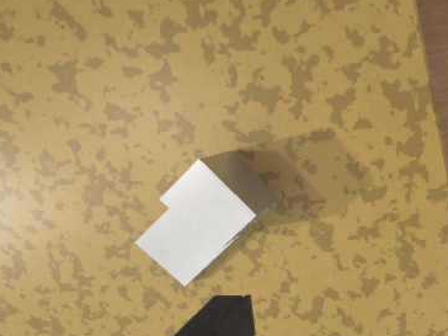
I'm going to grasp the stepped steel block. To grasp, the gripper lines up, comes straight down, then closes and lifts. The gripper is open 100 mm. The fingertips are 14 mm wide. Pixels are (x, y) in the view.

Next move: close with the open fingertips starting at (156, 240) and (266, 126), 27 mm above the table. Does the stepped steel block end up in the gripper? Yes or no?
Yes
